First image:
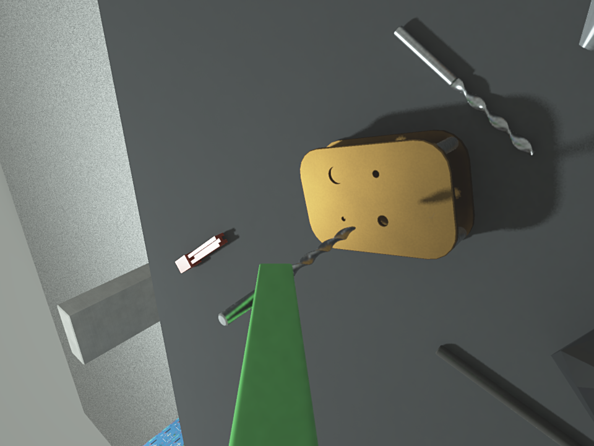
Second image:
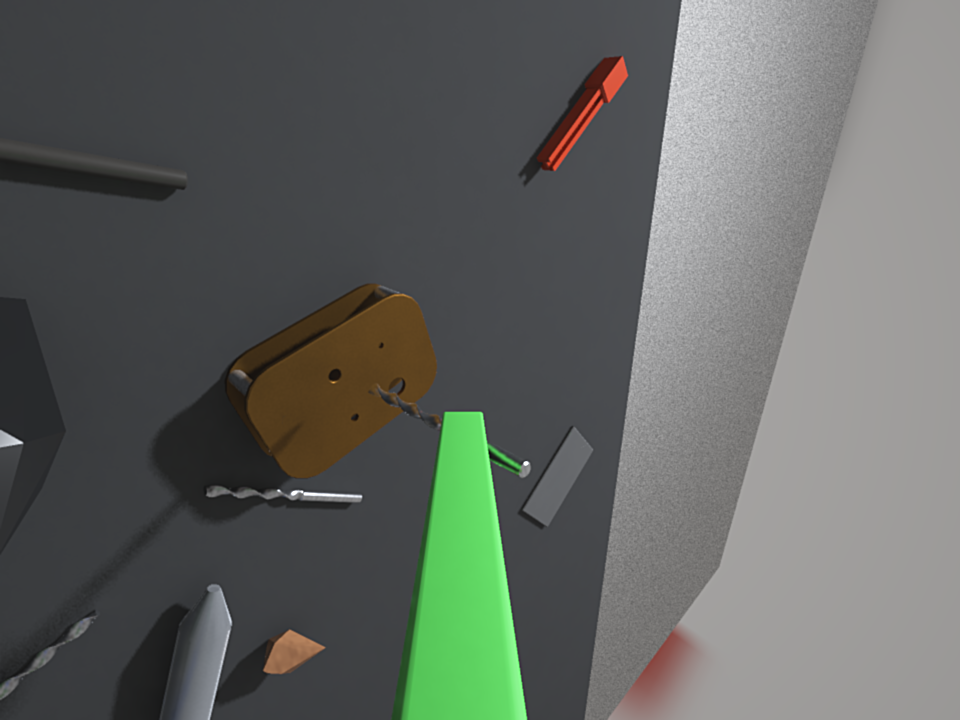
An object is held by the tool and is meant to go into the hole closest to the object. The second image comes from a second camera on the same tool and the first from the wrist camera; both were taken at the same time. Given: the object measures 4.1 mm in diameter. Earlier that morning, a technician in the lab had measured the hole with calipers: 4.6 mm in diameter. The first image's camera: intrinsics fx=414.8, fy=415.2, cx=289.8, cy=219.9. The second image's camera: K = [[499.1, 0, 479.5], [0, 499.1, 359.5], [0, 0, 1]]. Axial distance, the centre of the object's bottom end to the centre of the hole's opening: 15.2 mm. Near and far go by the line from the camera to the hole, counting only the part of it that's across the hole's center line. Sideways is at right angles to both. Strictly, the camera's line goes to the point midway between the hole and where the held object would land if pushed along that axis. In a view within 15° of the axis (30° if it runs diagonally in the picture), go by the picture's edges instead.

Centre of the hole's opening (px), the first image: [382, 221]
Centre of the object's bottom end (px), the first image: [351, 228]
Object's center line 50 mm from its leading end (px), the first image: [261, 292]
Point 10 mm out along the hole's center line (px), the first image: [369, 229]
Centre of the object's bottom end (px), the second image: [372, 388]
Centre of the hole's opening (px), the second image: [335, 375]
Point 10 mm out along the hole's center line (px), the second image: [350, 385]
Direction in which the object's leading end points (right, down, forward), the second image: [-0.70, -0.26, 0.67]
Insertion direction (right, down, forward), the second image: [-0.69, -0.31, 0.65]
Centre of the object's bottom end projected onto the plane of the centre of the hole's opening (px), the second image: [348, 373]
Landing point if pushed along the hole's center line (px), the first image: [372, 215]
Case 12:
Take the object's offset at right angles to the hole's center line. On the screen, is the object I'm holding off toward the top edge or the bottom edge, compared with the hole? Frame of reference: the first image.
top
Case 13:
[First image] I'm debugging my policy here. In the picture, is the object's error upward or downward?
Upward
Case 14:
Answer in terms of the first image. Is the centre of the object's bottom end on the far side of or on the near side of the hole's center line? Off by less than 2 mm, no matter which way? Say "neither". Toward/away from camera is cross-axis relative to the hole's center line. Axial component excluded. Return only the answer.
Far side
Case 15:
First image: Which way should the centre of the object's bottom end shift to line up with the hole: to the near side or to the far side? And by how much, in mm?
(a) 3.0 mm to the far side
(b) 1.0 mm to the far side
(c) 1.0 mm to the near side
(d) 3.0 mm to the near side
d
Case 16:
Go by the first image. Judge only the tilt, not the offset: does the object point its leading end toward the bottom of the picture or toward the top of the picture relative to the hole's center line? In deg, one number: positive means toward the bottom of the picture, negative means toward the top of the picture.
-2
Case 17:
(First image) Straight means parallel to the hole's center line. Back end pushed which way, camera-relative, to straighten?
Toward the camera.
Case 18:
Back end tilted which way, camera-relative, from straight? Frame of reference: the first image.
Away from the camera.
